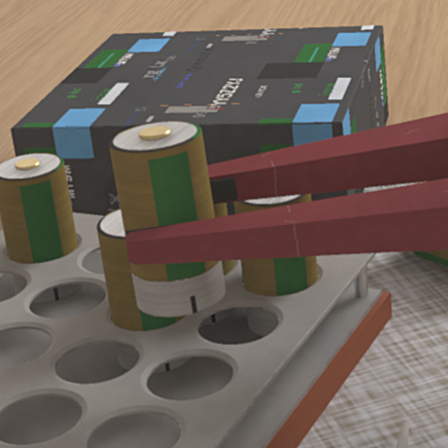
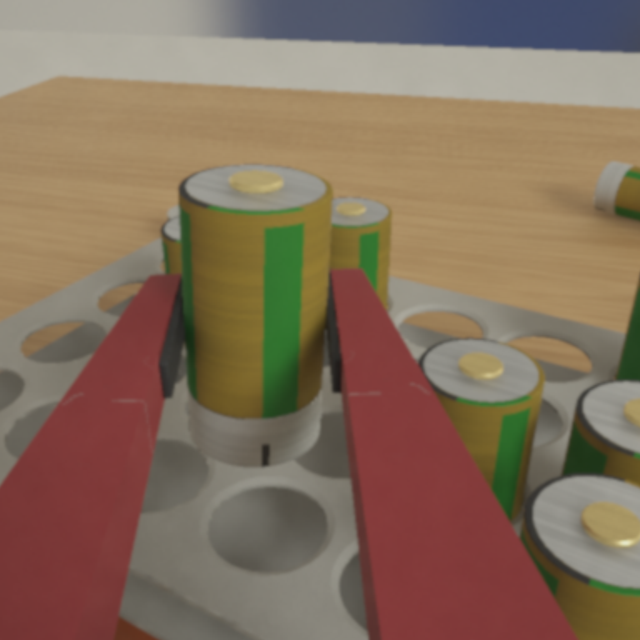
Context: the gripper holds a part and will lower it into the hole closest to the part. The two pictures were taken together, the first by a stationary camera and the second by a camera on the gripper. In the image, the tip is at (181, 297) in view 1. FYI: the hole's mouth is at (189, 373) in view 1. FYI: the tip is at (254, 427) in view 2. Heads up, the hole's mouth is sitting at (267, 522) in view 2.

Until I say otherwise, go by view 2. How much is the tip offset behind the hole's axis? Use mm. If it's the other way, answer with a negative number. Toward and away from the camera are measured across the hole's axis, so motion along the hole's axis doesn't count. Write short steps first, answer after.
View 2: tip at (254, 427), hole at (267, 522)
View 1: tip at (181, 297), hole at (189, 373)
Let g be the gap along the axis, d the offset away from view 2's camera, and s the offset to the right in view 2
s ≈ -1.7 mm
In view 2 it looks 18.5 mm out along the axis: 0.71 g + 0.7 d = 18.5
In view 1 it looks 0.8 mm across the axis (right is positive): -1.0 d - 0.06 s = 0.8
Solving: g = 26.7 mm, d = -0.7 mm
Final answer: -0.7
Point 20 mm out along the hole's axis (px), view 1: (181, 315)
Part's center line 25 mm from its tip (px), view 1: (168, 218)
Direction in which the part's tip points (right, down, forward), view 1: [0.11, 0.93, 0.35]
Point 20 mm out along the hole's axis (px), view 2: (264, 450)
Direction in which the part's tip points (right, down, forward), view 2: [-0.03, 0.88, 0.48]
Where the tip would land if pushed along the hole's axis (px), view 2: (260, 524)
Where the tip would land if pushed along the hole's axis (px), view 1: (192, 376)
